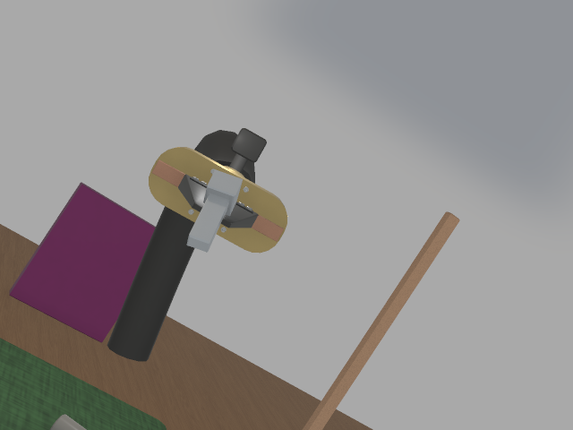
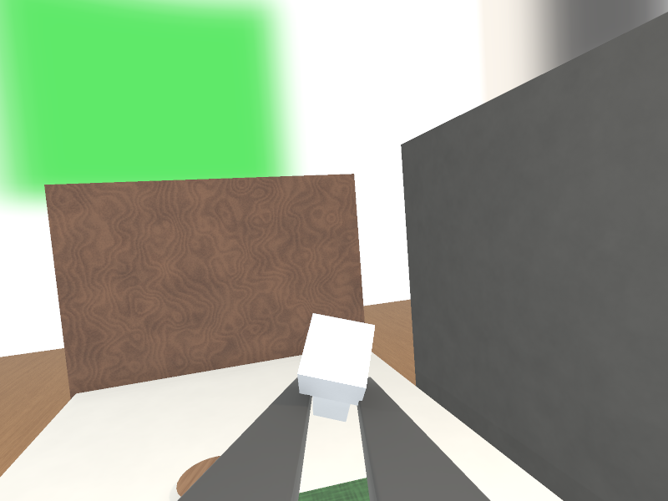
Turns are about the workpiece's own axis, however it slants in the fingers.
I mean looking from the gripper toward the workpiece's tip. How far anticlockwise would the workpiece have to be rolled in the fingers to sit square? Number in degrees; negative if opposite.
+11.0
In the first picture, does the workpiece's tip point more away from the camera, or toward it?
toward
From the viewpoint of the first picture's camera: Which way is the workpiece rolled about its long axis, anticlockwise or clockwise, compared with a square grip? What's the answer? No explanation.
anticlockwise
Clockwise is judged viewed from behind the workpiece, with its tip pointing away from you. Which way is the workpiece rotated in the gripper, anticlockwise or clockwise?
clockwise
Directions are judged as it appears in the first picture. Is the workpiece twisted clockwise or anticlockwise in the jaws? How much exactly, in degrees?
anticlockwise, 11.0°
